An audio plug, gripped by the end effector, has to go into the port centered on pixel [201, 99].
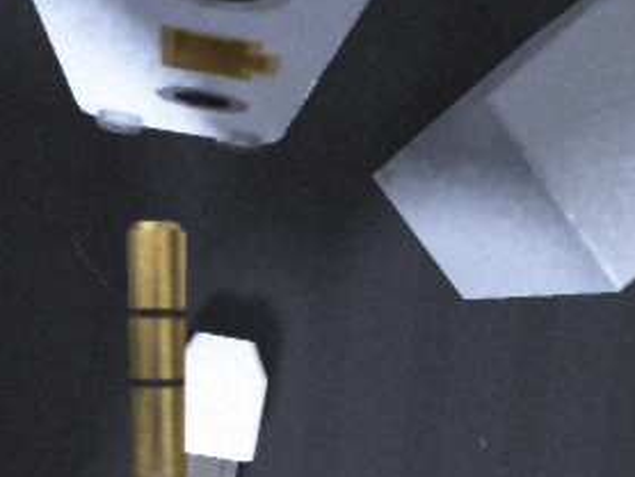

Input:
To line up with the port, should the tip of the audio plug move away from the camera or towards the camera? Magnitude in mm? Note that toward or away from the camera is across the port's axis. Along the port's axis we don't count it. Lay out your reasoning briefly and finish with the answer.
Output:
Tip at (156, 222), port at (201, 99)
Gap along the axis ≈ 15.0 mm
Pushed straight in, it lands at (173, 74)
Its miss has a component of 20.2 px towards the camera
Scale that way ≈ 2.14 px/mm
Offset = 20.2 / 2.14 = 9.4 mm
So: 9.4 mm away

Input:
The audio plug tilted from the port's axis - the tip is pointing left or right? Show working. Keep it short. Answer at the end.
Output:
Tip at (156, 222)
20 mm back along its center line: (158, 407)
If it were straight, that would be at (135, 406)
The difference has a component of 22.7 px right
At about 8.95 px/mm, that's 22.7 / 8.95 = 2.5 mm
Its tail end leans asin(2.5 / 20) = 7° that way, so its tip points left
So: left
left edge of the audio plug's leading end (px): (135, 222)
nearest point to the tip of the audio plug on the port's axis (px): (185, 234)
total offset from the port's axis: 10.0 mm
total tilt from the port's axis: 7°
